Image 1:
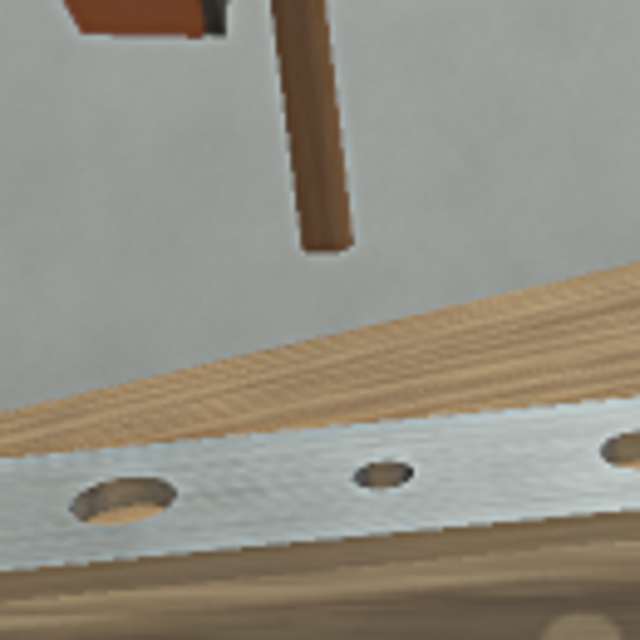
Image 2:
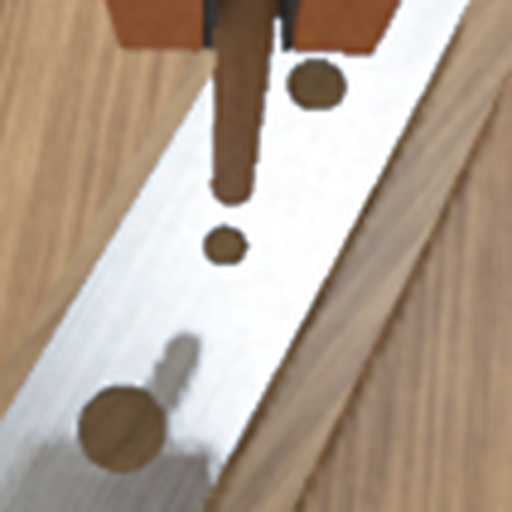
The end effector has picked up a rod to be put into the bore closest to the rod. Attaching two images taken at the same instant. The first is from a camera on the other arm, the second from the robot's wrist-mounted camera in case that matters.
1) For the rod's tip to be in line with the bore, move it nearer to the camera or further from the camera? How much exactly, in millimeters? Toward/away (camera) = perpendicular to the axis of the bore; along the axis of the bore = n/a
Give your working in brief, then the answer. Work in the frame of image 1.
Image 1: bottom at (327, 245), bore at (383, 475)
Image 2: bottom at (232, 187), bore at (225, 245)
Let g be the gap along the axis, d the offset away from image 1's camera, and s the offset to the right in image 1
s ≈ -4.3 mm
In image 1 it looks 31.3 mm out along the axis: 0.9 g + 0.44 d = 31.3
In image 2 it looks 0.4 mm across the axis (right is positive): -0.92 d + 0.39 s = 0.4
Solving: g = 35.9 mm, d = -2.3 mm
=> 2.3 mm further
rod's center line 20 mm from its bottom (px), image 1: (310, 102)
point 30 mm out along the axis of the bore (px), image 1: (363, 277)
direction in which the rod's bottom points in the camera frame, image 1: [0.10, 0.94, 0.34]
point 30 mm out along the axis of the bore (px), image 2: (230, 174)
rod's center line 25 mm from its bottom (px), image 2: (239, 110)
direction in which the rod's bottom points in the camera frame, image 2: [-0.01, 0.40, 0.92]
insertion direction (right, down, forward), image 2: [0.00, 0.42, 0.91]
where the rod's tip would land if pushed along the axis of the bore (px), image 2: (226, 271)
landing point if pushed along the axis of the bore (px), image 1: (353, 485)
